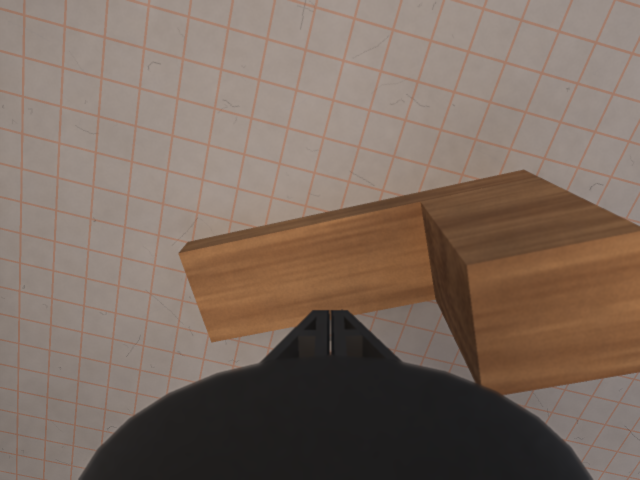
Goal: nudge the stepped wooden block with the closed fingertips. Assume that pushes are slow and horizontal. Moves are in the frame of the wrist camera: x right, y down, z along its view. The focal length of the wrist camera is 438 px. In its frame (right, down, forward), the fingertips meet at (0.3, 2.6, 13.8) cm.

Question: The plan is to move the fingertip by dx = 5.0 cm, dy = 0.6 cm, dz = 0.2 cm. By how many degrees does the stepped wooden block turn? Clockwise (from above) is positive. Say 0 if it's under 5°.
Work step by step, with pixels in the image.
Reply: The push goes from (330, 324) to (486, 342).
In the image, it goes mostly right.
The center of mass is at (442, 267). Projected to the push's height, it's at (461, 299).
The push's line passes below the center of mass.
Pushing right, below the center of mass, turns it counterclockwise.
Answer: -9

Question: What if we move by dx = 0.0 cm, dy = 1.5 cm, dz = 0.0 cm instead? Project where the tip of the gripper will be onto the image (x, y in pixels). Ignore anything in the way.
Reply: (330, 370)

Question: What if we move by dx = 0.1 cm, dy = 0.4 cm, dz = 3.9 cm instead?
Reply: (330, 314)
